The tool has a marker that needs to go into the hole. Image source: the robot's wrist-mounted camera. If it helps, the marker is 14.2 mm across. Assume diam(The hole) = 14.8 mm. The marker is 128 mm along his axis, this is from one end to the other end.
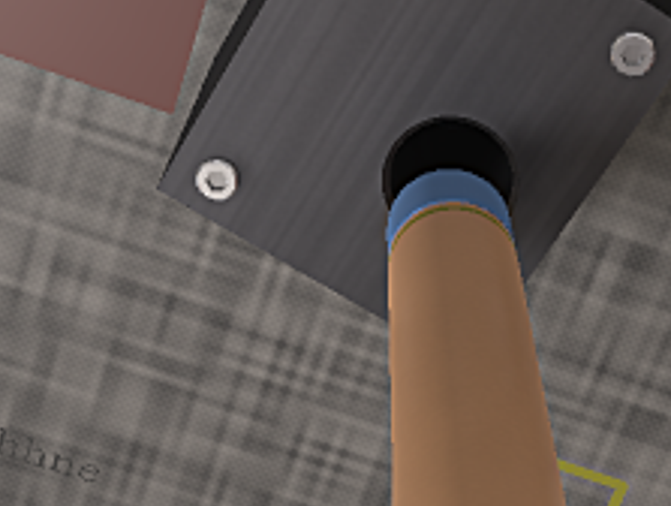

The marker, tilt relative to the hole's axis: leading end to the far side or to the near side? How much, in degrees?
far side, 4.7 deg
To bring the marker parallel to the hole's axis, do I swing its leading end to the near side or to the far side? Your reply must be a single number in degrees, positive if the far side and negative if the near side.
-4.7
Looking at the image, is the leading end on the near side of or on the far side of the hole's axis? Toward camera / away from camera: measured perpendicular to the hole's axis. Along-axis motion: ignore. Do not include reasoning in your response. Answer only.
far side
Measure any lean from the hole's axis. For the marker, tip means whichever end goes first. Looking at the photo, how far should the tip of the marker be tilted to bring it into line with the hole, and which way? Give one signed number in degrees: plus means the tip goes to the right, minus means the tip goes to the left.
3.8°
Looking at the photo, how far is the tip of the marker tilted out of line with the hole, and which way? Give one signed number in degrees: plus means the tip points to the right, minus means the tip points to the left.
-3.8°
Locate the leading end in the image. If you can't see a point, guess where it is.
(448, 226)
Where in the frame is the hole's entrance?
(450, 182)
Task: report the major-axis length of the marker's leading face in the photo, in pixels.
105 px
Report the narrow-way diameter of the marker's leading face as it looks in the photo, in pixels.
100 px
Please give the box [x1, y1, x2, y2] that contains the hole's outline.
[389, 123, 512, 239]
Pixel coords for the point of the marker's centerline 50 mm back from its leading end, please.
(467, 400)
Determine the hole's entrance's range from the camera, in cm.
23.7 cm
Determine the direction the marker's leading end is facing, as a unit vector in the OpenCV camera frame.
[-0.05, -0.45, 0.89]
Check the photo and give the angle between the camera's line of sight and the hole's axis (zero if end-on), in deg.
21.8 deg
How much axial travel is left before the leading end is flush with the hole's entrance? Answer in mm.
8.6 mm
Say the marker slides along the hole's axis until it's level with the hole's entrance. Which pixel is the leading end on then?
(451, 198)
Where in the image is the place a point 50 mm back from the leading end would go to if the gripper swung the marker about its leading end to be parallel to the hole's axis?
(427, 435)
